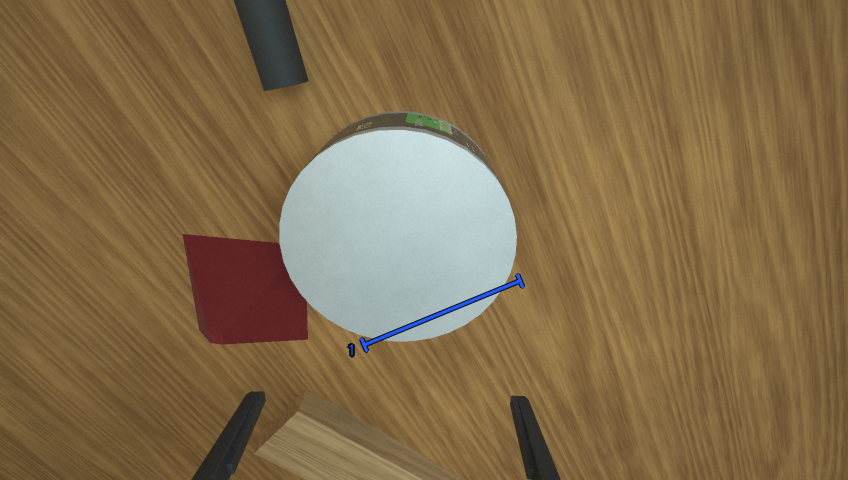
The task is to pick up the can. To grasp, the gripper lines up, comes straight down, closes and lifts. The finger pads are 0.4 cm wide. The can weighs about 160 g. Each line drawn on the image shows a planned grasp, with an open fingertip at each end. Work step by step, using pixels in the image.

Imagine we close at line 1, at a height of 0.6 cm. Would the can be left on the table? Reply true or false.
Open fingertips: (364, 344) and (520, 280)
Way in: clear.
Between the pads: nothing. They close 0.8 cm to the side of it.
Answer: true
